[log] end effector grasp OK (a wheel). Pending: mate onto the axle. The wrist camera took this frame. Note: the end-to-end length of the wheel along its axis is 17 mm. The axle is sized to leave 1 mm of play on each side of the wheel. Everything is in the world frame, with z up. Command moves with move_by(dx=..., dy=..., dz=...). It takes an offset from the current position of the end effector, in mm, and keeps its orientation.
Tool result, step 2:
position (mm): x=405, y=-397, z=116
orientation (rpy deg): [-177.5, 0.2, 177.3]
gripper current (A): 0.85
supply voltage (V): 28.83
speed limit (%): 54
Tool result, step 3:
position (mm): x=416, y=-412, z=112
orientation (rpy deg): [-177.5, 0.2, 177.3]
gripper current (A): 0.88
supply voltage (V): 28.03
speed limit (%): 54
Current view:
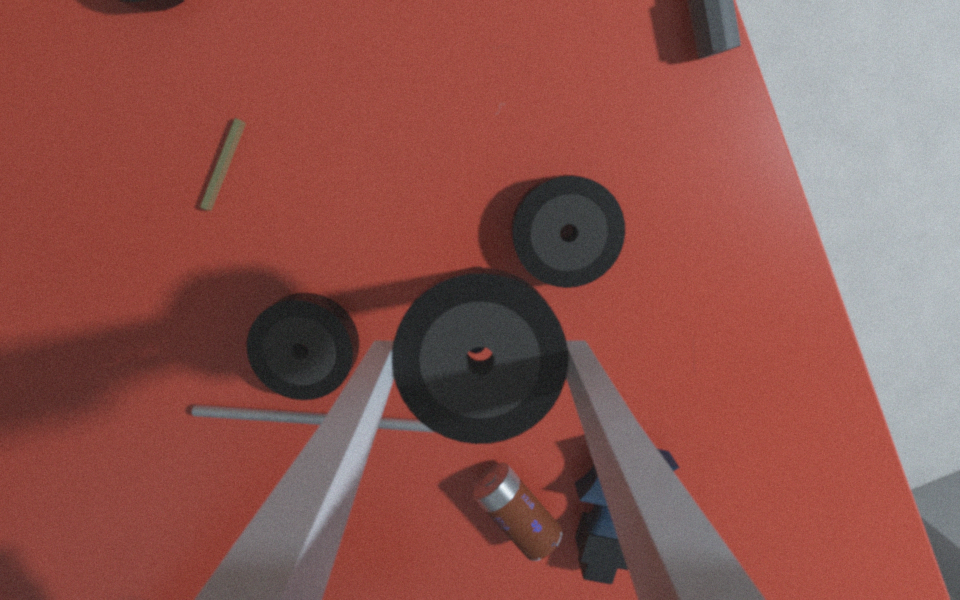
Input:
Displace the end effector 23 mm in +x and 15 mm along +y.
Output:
move_by(dx=23, dy=15, dz=0)
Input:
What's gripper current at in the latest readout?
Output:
0.88 A
